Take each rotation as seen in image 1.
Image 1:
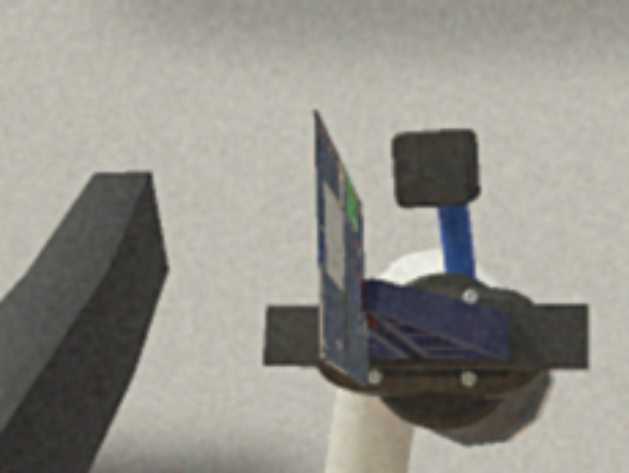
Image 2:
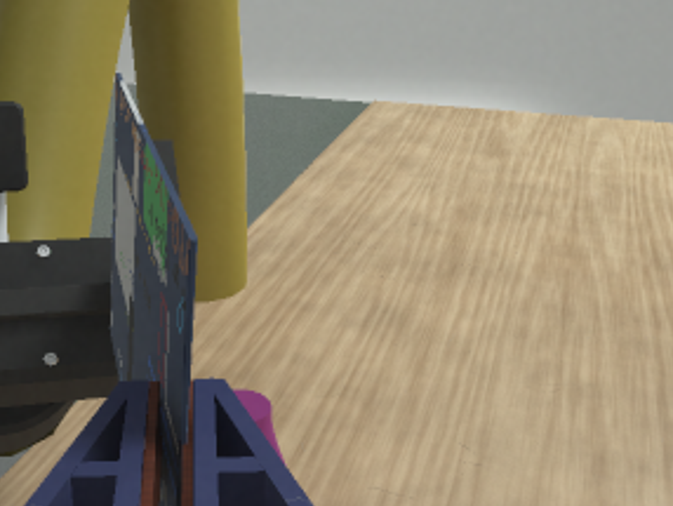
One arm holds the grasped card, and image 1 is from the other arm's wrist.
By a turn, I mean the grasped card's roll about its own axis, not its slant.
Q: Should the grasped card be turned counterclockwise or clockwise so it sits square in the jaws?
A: Clockwise
